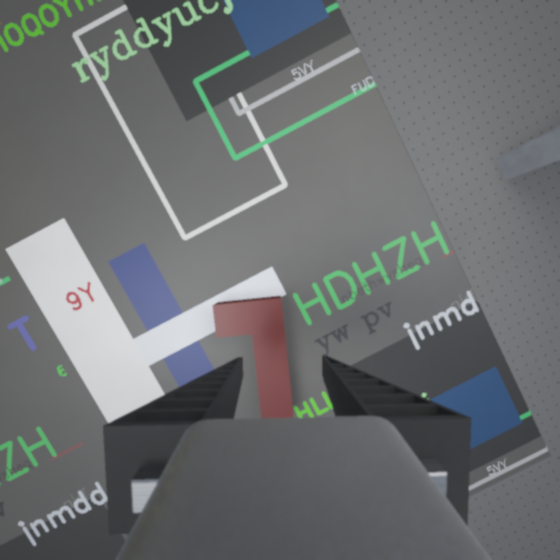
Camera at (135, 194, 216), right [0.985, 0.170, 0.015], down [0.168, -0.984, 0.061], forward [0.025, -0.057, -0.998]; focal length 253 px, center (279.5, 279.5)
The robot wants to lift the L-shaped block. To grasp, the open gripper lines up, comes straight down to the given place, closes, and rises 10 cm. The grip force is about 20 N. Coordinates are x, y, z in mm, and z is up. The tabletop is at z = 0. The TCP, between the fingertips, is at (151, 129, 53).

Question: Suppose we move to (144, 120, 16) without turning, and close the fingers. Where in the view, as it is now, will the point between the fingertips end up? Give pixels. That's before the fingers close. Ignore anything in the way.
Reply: (272, 356)

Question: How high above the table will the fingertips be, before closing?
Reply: 16 mm

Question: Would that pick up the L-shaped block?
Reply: Yes

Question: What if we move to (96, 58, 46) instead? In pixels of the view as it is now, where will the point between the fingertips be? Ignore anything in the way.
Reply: (187, 447)

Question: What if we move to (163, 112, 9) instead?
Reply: (292, 366)

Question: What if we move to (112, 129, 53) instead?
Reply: (225, 356)

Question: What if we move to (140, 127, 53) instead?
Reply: (265, 367)

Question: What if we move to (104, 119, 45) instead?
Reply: (213, 364)

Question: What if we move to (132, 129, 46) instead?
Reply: (255, 357)

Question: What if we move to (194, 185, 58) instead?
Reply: (365, 295)
